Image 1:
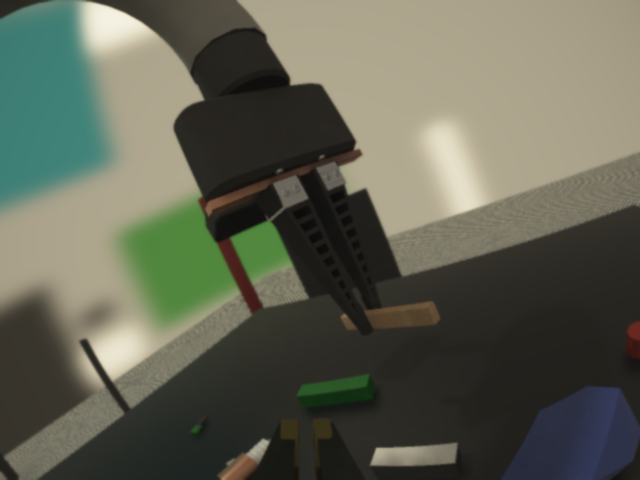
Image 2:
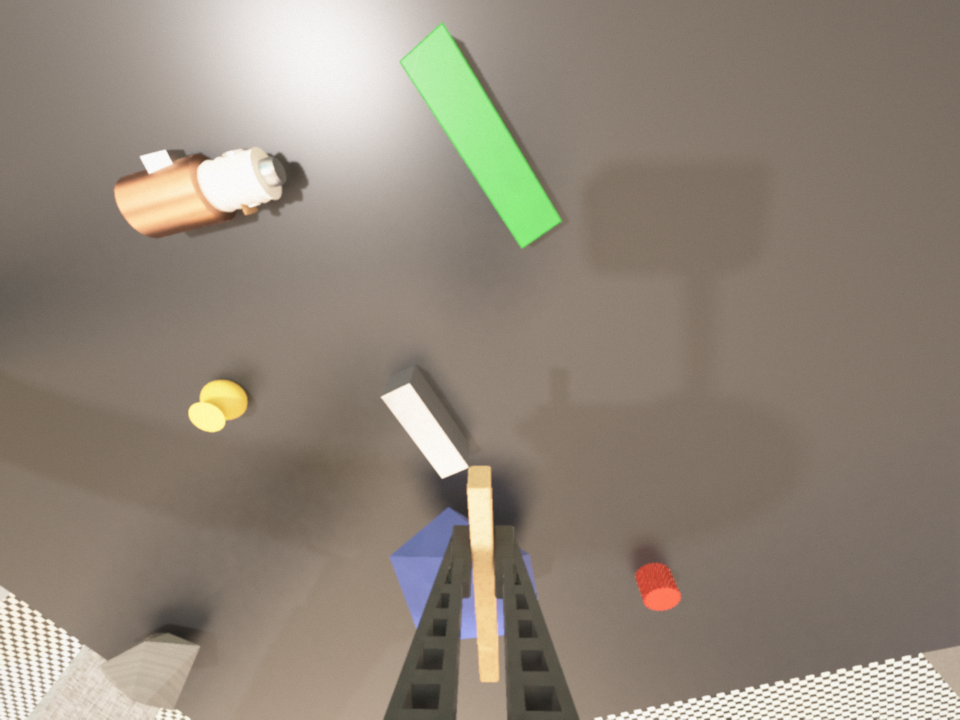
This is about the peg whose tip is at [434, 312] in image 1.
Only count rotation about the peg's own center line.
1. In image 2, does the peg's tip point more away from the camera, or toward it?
Away
